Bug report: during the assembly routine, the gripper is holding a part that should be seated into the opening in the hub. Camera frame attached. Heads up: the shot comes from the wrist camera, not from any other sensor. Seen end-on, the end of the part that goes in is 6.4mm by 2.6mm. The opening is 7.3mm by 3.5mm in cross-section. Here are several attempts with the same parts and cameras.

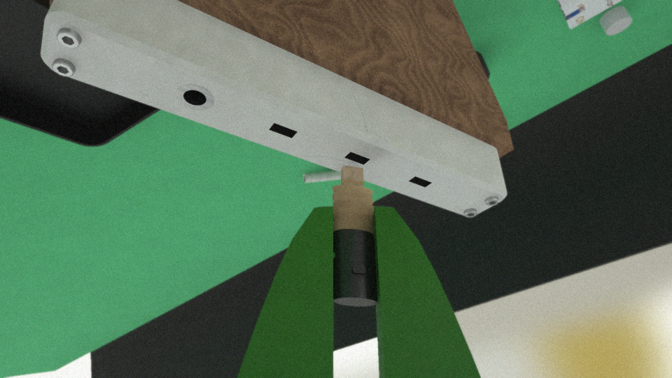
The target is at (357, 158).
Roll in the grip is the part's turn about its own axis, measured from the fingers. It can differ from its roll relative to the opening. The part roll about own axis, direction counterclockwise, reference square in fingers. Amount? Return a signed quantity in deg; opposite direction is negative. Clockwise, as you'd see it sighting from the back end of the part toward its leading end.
-14

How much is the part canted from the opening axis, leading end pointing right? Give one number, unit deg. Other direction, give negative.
0

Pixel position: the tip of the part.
(351, 168)

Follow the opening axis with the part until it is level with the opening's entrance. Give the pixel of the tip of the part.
(351, 162)

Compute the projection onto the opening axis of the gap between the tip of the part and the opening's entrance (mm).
2.4 mm

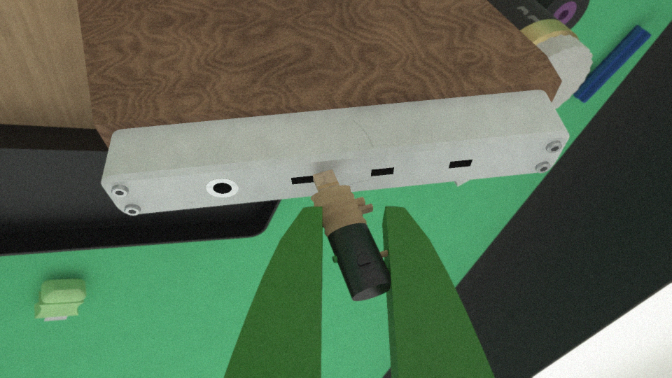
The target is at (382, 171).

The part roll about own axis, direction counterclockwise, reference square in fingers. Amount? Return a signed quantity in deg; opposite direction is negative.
1

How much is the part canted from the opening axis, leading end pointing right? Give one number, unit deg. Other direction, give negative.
-13

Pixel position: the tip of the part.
(322, 174)

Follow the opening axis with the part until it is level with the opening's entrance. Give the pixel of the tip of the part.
(322, 172)

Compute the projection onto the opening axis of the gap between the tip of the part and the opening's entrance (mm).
0.9 mm

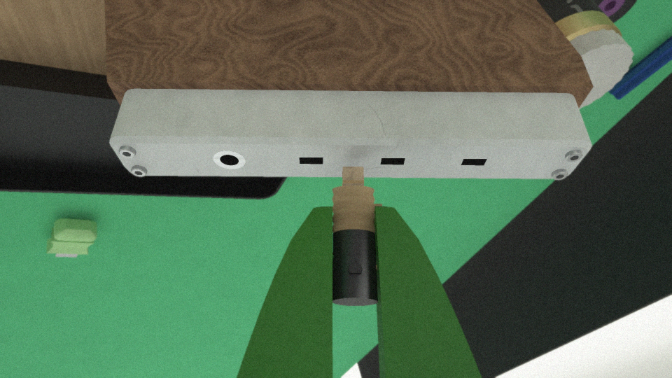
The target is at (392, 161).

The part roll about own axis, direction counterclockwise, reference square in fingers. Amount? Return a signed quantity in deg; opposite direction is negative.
0

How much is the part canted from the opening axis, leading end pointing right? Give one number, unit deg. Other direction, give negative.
0

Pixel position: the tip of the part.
(352, 168)

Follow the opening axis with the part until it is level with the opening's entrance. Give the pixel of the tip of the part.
(352, 161)

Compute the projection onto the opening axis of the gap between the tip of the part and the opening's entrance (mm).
2.7 mm

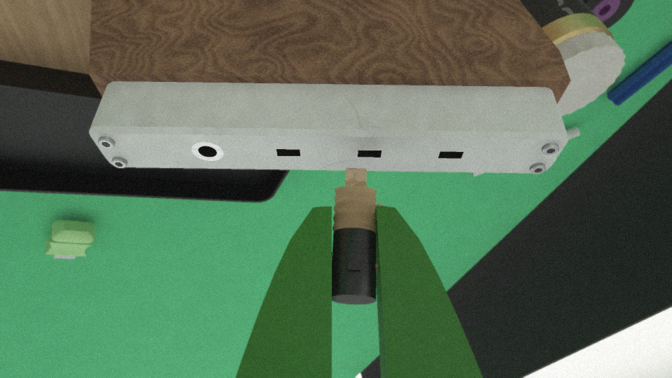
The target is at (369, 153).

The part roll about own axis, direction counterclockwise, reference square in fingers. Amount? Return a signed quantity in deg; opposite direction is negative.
0

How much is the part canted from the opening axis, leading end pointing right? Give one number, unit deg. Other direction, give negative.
2

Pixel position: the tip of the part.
(356, 170)

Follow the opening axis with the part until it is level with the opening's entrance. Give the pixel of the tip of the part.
(355, 157)

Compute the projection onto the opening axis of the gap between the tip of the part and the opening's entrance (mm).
5.2 mm

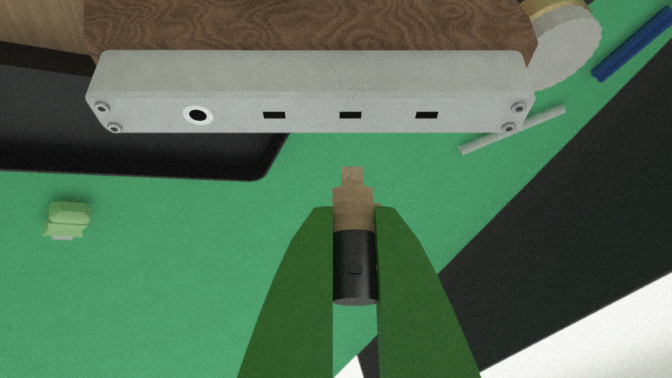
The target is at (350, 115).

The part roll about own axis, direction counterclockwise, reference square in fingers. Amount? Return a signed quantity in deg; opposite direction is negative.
0

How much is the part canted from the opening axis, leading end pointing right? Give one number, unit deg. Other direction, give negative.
0

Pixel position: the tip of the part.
(351, 168)

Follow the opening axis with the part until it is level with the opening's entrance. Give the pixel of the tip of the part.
(350, 115)

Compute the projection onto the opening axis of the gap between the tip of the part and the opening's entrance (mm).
21.7 mm

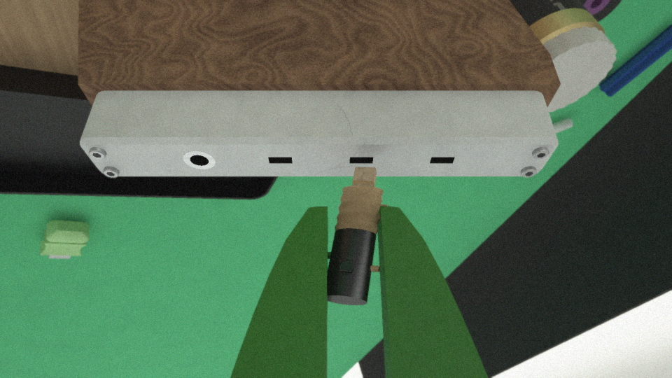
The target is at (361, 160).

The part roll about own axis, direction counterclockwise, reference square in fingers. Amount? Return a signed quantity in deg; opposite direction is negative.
12

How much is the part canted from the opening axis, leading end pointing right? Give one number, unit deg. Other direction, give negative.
10

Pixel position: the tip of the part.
(366, 169)

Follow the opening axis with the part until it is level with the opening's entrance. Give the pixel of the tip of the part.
(365, 159)

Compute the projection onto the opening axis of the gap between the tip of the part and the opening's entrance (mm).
3.9 mm

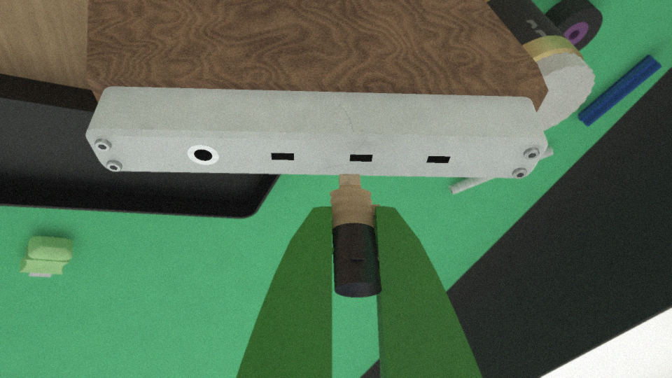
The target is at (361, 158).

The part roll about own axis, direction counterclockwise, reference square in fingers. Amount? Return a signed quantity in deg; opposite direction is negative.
-3

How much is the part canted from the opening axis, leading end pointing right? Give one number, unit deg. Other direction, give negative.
-2

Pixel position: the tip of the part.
(349, 176)

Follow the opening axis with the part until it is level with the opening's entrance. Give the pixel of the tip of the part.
(348, 158)

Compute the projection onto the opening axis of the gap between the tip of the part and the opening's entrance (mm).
7.7 mm

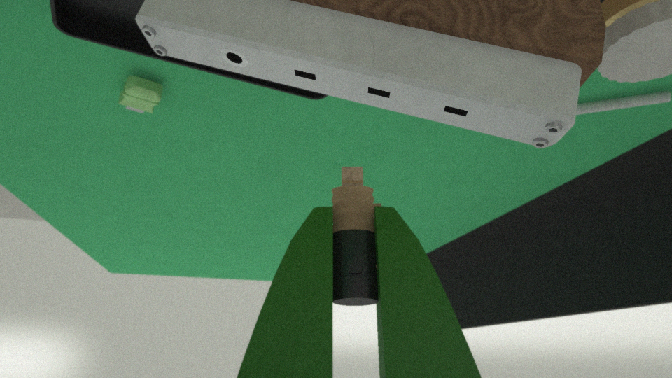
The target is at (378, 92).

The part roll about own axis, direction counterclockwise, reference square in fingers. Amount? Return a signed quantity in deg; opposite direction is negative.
1

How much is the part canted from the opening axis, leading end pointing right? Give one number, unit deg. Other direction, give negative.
-15

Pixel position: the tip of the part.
(352, 168)

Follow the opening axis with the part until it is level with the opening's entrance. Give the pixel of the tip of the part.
(375, 92)

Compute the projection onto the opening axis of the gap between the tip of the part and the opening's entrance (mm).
28.4 mm
